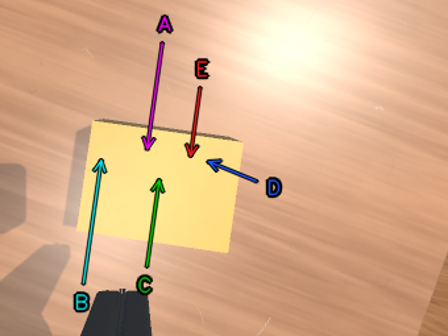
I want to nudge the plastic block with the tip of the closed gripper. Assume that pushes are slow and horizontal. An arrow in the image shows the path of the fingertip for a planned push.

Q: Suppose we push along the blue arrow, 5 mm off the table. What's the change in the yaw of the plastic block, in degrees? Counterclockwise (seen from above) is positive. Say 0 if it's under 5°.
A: 6

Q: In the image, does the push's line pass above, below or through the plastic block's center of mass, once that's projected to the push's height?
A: Above it

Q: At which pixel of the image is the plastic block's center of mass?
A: (159, 179)

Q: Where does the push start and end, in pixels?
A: From (256, 181) to (208, 161)
